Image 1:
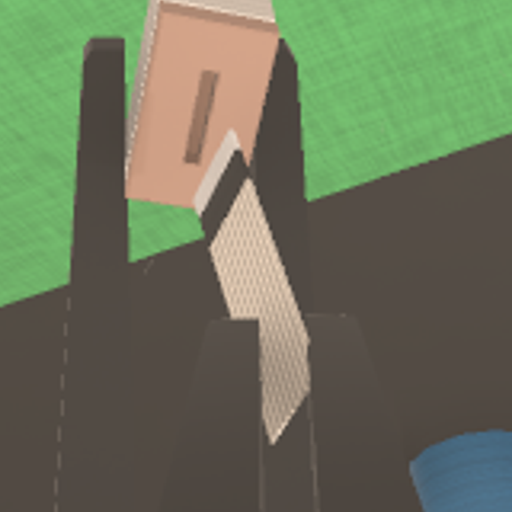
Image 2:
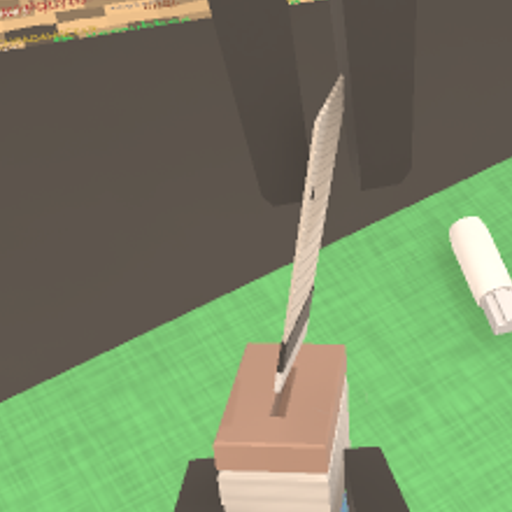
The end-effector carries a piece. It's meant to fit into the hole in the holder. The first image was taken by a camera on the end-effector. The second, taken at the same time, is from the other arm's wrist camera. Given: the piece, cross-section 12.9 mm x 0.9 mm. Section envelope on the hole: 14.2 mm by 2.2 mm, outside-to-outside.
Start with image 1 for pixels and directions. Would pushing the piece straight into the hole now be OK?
Not yet. Tilt the piece's rear end 7.5 degrees to the left and 16.4 degrees nearer to the camera, pivoting on its tip. Turn it 9.4 degrees anticlockwise, as seen from its rear end. Shift the piece 1 mm to the left and 4 mm nearer to the camera. Then guide it straight in.

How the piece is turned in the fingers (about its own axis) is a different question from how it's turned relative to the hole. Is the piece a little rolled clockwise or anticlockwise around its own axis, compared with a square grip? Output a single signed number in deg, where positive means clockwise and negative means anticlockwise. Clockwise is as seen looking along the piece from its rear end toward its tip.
26.8
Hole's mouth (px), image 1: [200, 119]
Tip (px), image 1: [213, 165]
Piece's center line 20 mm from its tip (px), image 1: [247, 266]
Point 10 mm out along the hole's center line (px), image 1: [204, 149]
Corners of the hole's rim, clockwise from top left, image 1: [203, 71], [218, 74], [198, 165], [183, 163]
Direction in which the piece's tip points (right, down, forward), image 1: [-0.28, -0.71, 0.65]
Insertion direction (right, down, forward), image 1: [-0.14, -0.51, 0.85]
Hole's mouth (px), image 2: [283, 389]
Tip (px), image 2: [290, 362]
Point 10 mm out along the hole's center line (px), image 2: [278, 333]
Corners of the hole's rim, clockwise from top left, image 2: [283, 365], [296, 365], [283, 416], [269, 415]
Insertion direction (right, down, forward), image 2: [0.04, 0.78, 0.63]
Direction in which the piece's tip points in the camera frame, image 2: [-0.15, 0.59, 0.79]
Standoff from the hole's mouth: 7 mm
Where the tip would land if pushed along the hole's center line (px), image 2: [293, 402]
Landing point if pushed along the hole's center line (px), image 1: [210, 143]

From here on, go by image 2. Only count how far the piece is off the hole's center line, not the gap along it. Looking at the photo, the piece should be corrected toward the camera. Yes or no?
No

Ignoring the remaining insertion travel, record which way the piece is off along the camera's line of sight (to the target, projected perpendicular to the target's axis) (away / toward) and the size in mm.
Toward, 4 mm
